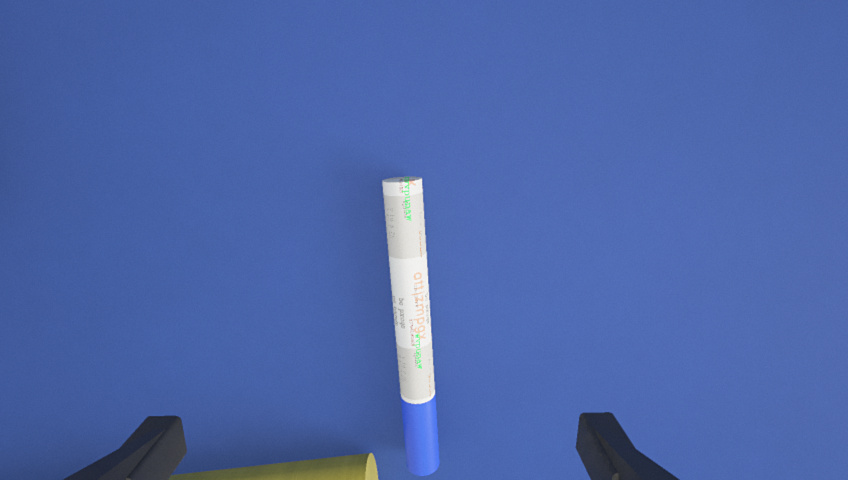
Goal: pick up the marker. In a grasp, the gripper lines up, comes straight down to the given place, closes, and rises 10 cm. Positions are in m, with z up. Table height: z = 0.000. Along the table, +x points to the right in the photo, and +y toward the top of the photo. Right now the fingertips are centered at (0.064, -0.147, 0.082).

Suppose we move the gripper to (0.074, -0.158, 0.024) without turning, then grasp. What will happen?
The fingers miss it, and close on air.

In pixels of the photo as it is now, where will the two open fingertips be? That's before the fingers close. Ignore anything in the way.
(285, 355) and (548, 354)

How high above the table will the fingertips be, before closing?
0.024 m
